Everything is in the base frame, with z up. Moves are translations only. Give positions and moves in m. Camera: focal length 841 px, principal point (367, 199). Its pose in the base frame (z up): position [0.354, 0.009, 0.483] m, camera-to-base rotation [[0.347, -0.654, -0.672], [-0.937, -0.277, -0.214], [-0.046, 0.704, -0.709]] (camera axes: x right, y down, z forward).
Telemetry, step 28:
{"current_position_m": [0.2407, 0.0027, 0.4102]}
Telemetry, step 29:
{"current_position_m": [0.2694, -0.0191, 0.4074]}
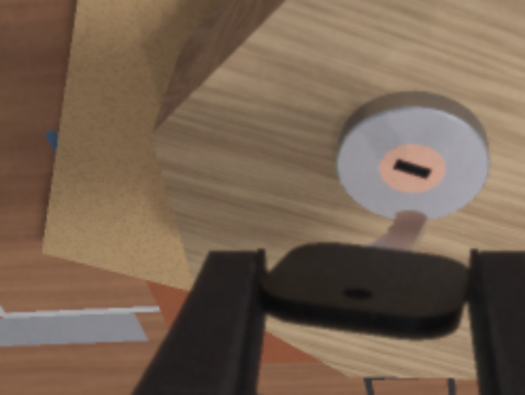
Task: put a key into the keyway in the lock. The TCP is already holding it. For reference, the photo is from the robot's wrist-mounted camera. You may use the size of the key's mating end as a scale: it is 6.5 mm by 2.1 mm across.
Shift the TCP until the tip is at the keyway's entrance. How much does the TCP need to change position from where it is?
[0.0006, 0.0003, -0.0118]
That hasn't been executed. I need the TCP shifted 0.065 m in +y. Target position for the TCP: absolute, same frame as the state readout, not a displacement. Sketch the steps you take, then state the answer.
Now at [0.2694, -0.0191, 0.4074]
Move by [0.0000, 0.0650, 0.0000]
x: 0.2694 + 0.0000 = 0.2694
y: -0.0191 + 0.0650 = 0.0459
z: 0.4074 + 0.0000 = 0.4074
Answer: [0.2694, 0.0459, 0.4074]
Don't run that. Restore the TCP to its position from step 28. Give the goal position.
[0.2407, 0.0027, 0.4102]
